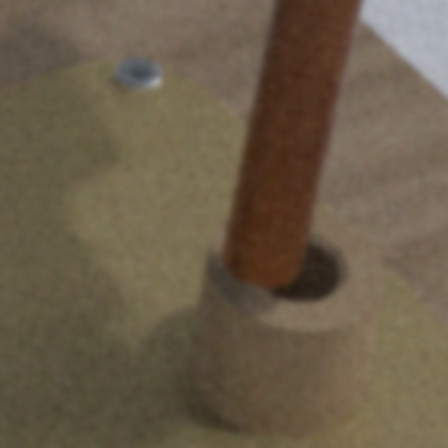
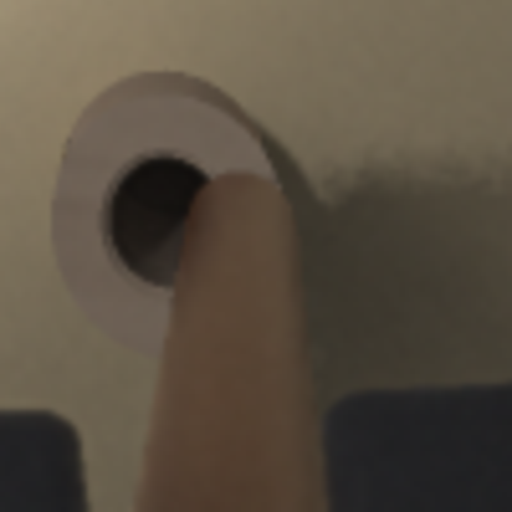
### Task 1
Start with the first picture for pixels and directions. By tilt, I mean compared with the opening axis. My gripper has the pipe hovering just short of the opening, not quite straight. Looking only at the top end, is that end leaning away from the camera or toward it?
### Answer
Away from the camera.
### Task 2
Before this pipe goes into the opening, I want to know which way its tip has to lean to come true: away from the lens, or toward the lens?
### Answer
Away from the lens
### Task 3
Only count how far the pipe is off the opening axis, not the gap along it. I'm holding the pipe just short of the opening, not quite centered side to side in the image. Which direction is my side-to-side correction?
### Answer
Rightward.
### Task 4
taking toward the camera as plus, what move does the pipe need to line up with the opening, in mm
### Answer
-3.5 mm
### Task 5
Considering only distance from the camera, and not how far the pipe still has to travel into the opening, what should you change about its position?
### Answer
Move it farther from the camera
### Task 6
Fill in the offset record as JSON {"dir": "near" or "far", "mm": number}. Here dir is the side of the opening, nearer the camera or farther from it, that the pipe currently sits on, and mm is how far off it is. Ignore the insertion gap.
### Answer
{"dir": "near", "mm": 3.5}
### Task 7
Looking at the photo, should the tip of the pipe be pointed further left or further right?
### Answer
It should be pointed further right.
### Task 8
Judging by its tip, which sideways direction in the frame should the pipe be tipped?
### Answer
Right
